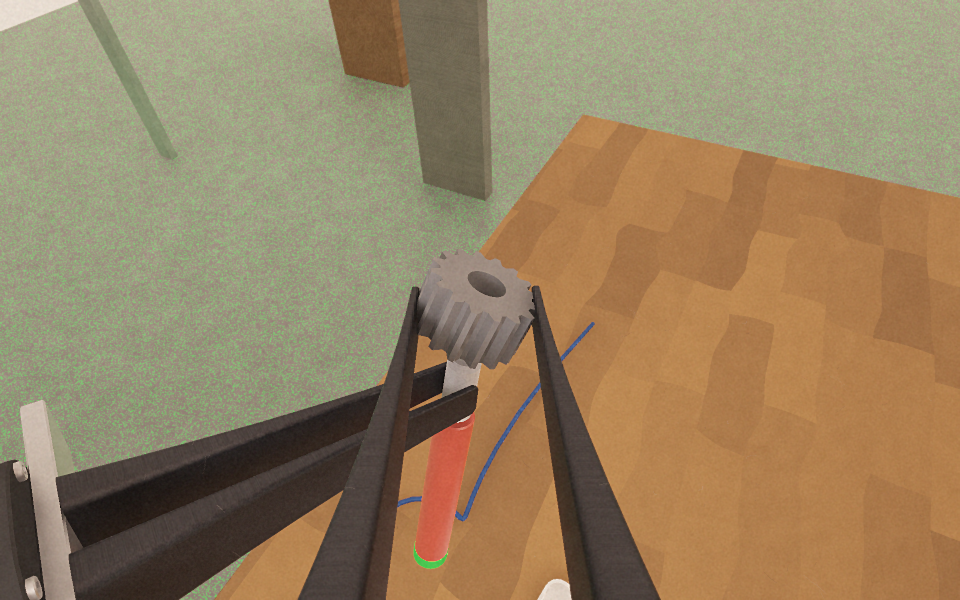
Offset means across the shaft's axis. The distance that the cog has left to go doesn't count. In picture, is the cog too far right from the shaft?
No

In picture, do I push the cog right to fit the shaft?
Yes

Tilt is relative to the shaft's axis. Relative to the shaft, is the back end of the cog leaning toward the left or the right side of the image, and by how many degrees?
Toward the right side, 14 degrees

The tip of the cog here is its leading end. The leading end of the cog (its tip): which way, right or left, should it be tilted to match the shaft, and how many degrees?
Right, 14°

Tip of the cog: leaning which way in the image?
Left

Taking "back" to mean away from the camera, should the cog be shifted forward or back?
forward
